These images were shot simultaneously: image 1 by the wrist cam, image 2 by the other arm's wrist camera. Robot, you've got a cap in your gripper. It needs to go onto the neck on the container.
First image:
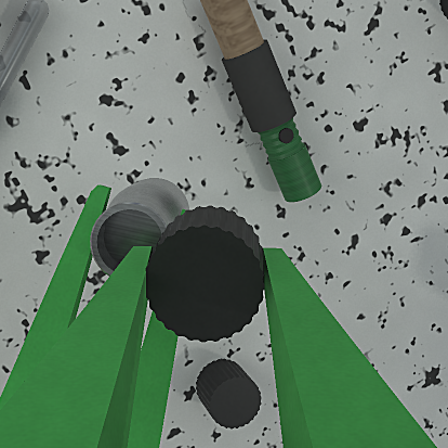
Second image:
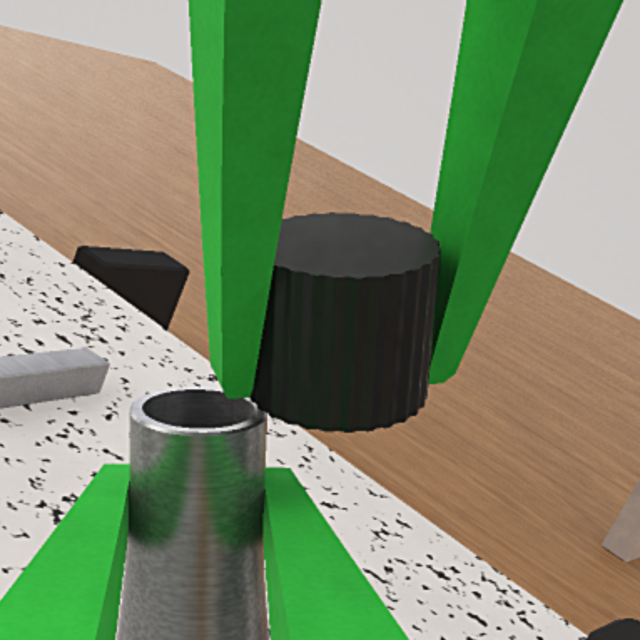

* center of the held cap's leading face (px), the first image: [209, 258]
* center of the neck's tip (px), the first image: [129, 242]
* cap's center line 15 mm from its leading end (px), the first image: [205, 278]
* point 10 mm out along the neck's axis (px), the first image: [124, 248]
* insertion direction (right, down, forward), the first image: [0.05, -0.05, 1.00]
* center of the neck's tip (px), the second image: [198, 408]
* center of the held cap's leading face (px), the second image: [335, 389]
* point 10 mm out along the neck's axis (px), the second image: [200, 330]
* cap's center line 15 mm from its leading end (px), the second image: [342, 276]
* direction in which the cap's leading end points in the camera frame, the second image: [0.01, 0.89, 0.46]
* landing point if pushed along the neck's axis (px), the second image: [334, 406]
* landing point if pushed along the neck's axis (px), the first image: [209, 256]
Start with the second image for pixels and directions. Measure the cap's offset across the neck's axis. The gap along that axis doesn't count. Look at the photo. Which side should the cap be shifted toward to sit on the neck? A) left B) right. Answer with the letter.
A
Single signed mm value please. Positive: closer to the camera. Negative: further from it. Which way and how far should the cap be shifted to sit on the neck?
2.9
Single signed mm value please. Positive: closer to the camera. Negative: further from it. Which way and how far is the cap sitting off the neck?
-2.9
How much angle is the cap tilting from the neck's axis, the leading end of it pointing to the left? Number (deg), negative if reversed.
-1
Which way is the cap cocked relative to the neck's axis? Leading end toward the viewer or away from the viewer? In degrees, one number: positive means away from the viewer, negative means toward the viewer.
7
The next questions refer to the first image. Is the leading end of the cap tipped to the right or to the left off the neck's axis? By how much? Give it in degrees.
right, 3 deg
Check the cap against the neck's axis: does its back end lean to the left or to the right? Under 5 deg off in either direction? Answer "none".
none
